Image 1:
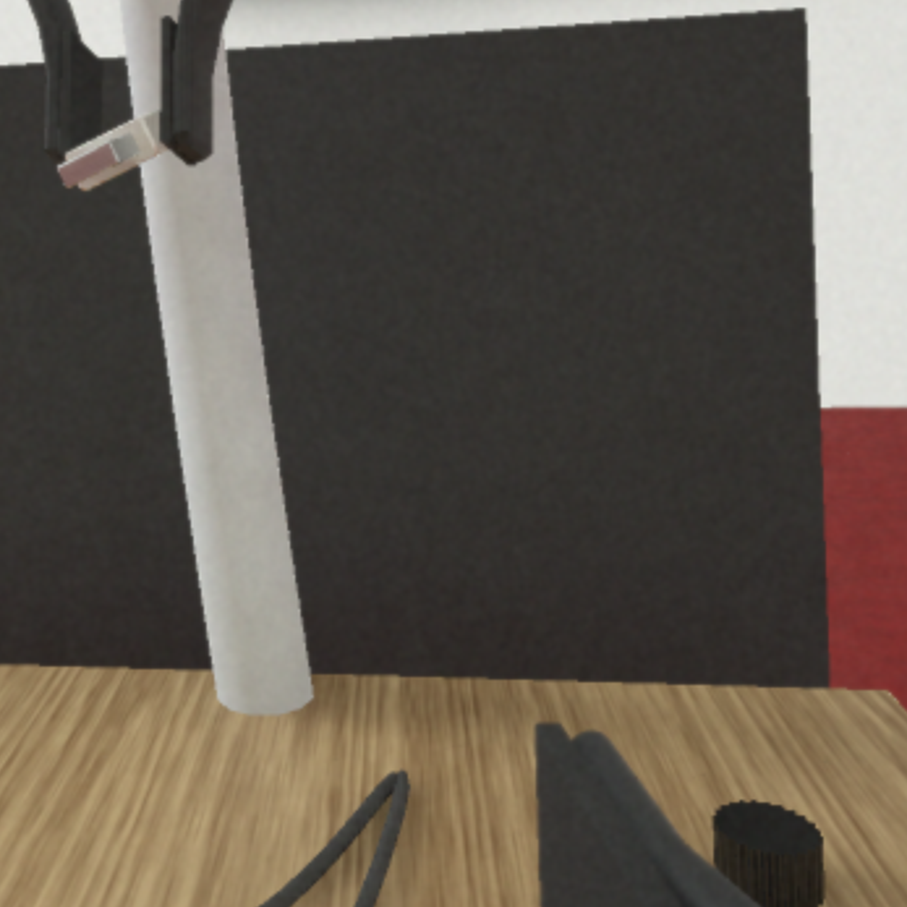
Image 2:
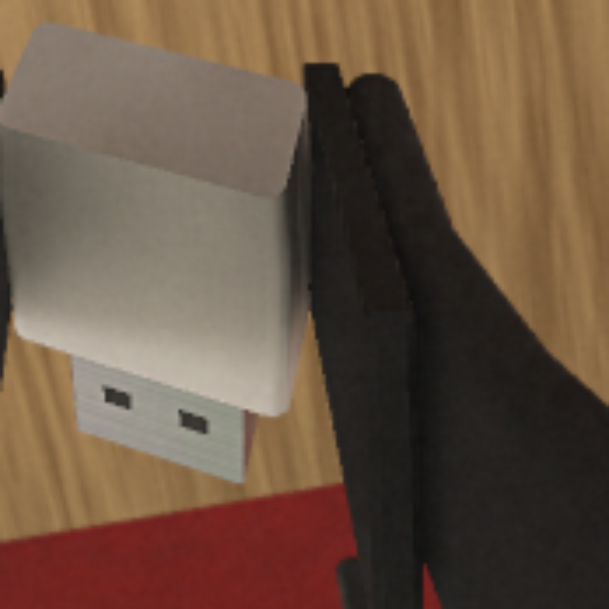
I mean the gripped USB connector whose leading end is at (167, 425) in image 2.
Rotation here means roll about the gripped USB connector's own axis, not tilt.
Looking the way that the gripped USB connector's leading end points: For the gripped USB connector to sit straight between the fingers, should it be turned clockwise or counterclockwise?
counterclockwise
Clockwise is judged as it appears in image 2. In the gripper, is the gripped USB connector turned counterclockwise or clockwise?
clockwise
